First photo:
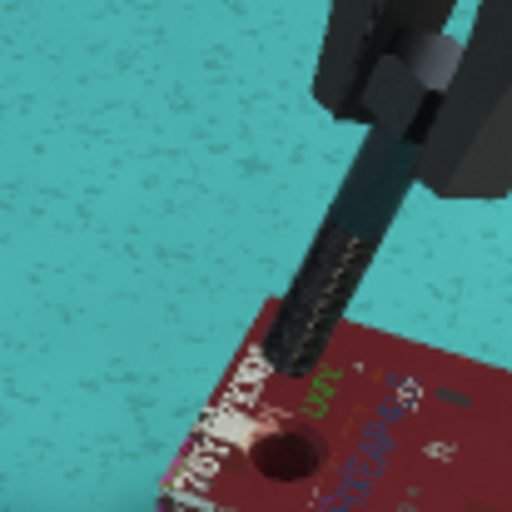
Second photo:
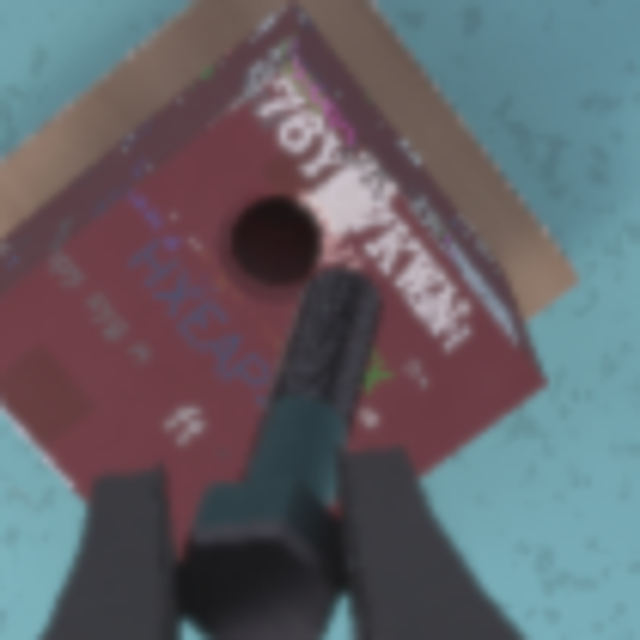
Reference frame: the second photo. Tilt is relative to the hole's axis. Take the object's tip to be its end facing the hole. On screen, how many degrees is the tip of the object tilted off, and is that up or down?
11.5°, up
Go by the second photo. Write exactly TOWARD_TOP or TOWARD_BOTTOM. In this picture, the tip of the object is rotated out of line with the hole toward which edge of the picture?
TOWARD_TOP
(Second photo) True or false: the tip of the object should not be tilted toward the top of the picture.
True
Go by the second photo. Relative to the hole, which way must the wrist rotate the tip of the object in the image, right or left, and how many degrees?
Left, 9.0 degrees
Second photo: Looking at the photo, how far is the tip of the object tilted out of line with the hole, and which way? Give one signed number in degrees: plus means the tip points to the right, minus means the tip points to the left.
9.0°
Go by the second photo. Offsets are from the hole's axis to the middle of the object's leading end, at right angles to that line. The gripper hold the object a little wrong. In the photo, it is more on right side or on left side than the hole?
Right side
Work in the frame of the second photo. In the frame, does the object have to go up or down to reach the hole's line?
It has to go up in the frame.
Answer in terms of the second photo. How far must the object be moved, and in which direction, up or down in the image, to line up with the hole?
3.0 mm up
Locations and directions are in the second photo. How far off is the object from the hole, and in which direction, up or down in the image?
3.0 mm down
